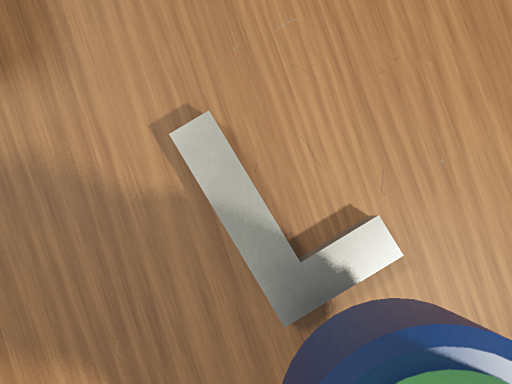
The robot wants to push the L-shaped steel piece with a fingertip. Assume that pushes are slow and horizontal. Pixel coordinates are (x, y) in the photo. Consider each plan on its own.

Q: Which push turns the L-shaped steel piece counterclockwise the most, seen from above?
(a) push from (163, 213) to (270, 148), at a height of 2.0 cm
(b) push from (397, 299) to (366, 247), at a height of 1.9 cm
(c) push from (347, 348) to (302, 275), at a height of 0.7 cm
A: (b)

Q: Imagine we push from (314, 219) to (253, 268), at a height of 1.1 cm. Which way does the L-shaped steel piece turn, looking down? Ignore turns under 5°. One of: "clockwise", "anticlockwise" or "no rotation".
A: clockwise

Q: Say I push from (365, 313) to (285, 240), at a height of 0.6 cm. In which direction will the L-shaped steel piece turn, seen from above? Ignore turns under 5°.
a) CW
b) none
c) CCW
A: b

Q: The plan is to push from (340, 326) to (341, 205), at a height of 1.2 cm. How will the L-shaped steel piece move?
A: It slides, and turns counterclockwise by about 30° (seen from above).

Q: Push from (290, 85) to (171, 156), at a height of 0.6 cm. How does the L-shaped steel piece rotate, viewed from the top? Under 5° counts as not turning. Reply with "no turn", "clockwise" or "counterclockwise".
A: counterclockwise

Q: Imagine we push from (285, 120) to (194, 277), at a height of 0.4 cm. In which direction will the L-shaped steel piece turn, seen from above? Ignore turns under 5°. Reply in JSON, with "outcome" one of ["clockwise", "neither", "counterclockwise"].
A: {"outcome": "counterclockwise"}

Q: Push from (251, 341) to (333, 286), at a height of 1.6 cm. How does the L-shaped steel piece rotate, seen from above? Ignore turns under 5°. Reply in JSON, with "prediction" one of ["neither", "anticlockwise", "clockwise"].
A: {"prediction": "anticlockwise"}

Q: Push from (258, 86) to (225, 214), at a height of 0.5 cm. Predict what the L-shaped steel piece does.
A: It slides, and turns counterclockwise by about 25° (seen from above).

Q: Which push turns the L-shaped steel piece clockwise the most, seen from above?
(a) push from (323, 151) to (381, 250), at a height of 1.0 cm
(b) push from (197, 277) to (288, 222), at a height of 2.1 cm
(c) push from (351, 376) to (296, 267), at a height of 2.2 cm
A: (a)

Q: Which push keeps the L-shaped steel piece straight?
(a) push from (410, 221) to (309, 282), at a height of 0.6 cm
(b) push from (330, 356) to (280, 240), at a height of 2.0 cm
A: (b)
